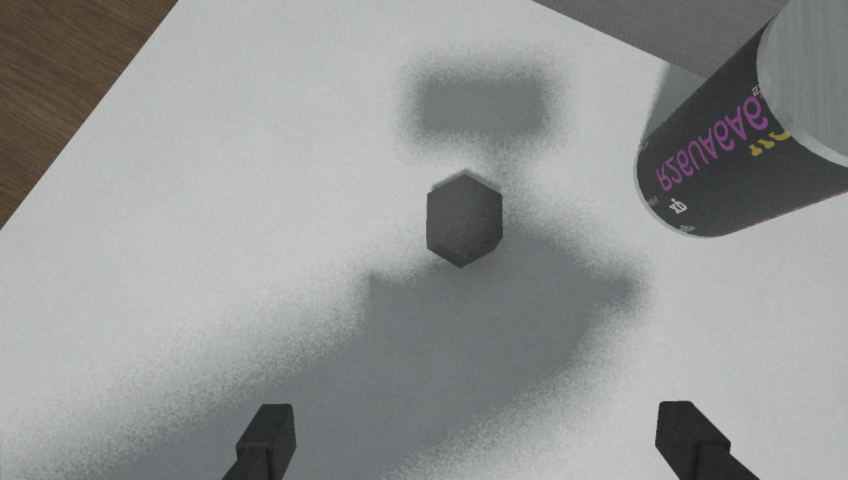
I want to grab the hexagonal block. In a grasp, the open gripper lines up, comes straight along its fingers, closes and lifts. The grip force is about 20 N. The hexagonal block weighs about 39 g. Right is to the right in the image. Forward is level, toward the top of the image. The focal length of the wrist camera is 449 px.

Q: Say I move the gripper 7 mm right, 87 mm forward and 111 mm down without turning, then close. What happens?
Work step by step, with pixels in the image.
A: Open fingertips: [379, 219] and [553, 216]
Their height above the table: 17 mm
Way in: clear.
The fingers overlap it by 20 mm from their tips.
Width at the pads: 38 mm
Once gripped, the pads press on it head-on.
Weight: about 39 g
Center of mass: [462, 223]
The pads can hold that.
Answer: It's held firmly, and lifts cleanly.
